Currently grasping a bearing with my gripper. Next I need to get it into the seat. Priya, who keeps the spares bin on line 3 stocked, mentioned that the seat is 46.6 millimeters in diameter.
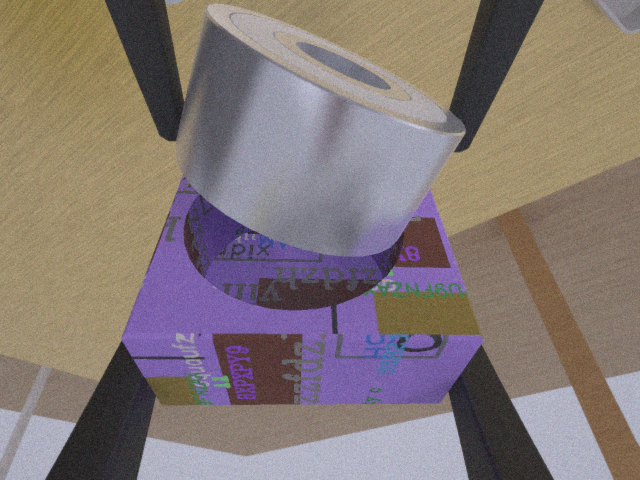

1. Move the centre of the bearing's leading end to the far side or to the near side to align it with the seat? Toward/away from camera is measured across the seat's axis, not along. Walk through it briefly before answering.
Leading end at (297, 178), seat at (296, 219)
Gap along the axis ≈ 9.9 mm
Pushed straight in, it lands at (296, 215)
Its miss has a component of 3.7 px to the far side
Scale that way ≈ 3.13 px/mm
Offset = 3.7 / 3.13 = 1.2 mm
Answer: near side
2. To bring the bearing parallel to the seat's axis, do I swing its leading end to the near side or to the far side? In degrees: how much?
far side, 11°
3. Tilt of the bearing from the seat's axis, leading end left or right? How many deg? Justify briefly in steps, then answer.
Leading end at (297, 178)
20 mm back along its center line: (337, 81)
If it were straight, that would be at (298, 79)
The difference has a component of 40.4 px right
At about 5.96 px/mm, that's 40.4 / 5.96 = 6.8 mm
Its tail end leans asin(6.8 / 20) = 20° that way, so its leading end points left
Answer: left, 20°
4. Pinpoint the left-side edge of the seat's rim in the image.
(185, 217)
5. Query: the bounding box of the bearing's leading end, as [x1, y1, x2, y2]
[175, 121, 399, 256]
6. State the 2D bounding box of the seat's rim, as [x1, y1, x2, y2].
[183, 157, 403, 309]
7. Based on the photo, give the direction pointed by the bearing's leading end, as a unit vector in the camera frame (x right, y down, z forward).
[-0.39, 0.77, 0.51]
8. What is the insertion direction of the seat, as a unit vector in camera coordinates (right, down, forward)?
[-0.06, 0.70, 0.71]
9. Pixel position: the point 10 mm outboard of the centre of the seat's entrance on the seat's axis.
(296, 182)
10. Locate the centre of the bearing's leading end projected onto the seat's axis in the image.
(296, 182)
